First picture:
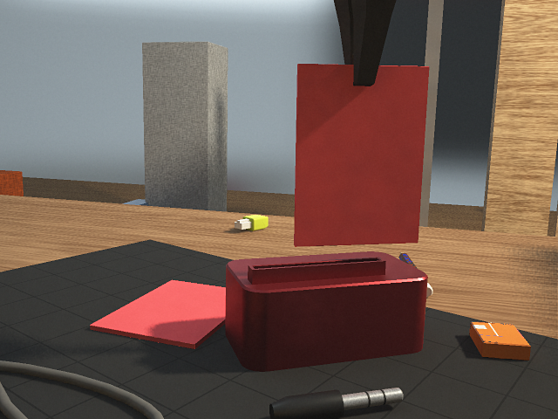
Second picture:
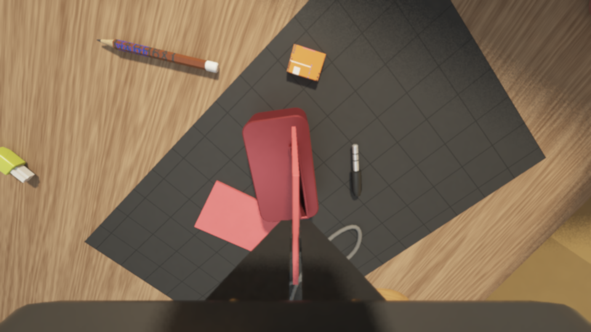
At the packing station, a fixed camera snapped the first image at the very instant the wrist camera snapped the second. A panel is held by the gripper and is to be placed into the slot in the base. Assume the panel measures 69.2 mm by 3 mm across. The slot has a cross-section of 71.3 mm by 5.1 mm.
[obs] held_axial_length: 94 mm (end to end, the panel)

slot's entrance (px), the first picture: (318,262)
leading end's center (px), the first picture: (356,244)
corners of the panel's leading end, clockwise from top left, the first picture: (293,245), (415,241), (418,243), (294,246)
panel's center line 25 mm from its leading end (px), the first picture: (358,199)
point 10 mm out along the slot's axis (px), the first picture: (319,244)
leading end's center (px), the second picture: (293,165)
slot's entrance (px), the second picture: (299,184)
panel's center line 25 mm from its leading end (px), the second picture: (294,178)
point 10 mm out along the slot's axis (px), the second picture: (299,189)
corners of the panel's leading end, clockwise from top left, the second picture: (291,126), (295,126), (295,200), (292,200)
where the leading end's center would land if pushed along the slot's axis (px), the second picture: (293,162)
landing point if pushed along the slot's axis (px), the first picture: (356,259)

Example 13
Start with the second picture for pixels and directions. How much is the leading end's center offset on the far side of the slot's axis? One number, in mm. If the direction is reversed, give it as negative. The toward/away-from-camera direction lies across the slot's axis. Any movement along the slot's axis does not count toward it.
-22.3

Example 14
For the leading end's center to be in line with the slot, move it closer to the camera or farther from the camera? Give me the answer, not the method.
farther

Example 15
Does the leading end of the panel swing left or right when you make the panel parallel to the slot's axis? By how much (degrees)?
1° right

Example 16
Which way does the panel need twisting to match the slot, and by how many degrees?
Counterclockwise, 8°

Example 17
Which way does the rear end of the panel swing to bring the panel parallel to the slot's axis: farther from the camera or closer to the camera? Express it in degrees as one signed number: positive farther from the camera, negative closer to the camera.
-1

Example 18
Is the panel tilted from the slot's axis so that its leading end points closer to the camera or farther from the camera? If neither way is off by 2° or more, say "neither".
neither

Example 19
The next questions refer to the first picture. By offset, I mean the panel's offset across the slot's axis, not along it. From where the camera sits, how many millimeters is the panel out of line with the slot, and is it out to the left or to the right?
19.9 mm, to the right

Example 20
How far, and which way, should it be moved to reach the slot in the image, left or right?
19.9 mm left
